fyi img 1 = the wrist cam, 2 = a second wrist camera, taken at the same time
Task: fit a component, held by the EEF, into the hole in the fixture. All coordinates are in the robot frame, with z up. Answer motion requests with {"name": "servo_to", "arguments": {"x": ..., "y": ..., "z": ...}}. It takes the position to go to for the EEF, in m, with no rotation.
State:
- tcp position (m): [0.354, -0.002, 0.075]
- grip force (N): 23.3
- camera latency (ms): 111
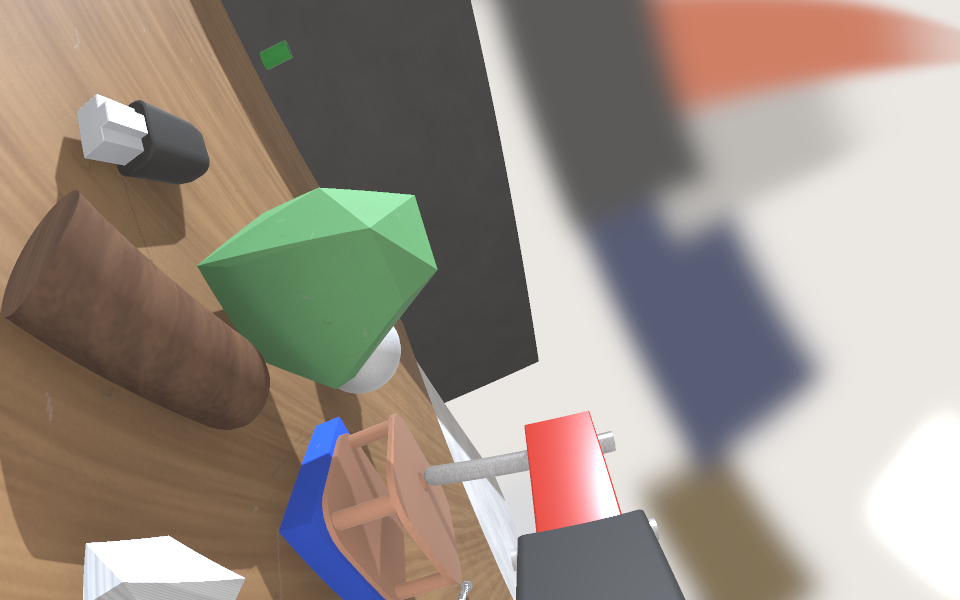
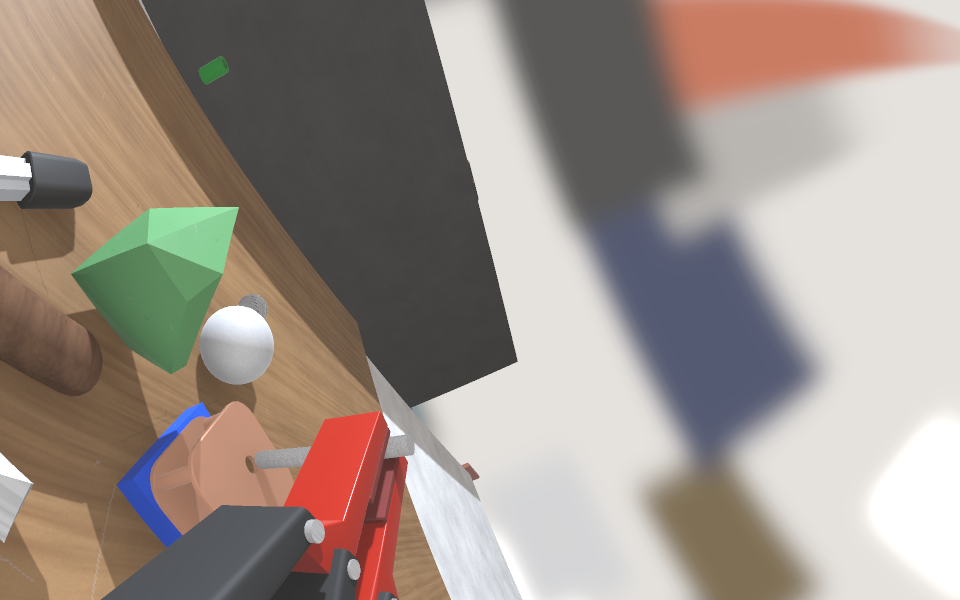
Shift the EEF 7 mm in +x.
{"name": "servo_to", "arguments": {"x": 0.361, "y": -0.002, "z": 0.075}}
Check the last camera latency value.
111 ms
